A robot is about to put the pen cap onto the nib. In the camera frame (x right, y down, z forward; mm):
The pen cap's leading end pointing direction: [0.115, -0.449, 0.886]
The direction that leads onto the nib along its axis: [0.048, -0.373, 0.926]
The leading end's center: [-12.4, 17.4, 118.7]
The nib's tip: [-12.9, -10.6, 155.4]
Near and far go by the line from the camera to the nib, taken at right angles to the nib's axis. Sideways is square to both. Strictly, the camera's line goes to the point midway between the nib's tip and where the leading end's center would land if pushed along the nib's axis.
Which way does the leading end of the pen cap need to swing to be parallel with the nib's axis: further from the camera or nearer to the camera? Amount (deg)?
further, 6°
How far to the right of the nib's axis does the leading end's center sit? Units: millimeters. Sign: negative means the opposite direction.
6
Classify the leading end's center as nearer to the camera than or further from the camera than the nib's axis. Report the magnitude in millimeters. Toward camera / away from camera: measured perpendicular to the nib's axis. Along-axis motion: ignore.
further, 11 mm
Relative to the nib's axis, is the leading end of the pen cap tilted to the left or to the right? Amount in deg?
right, 2°
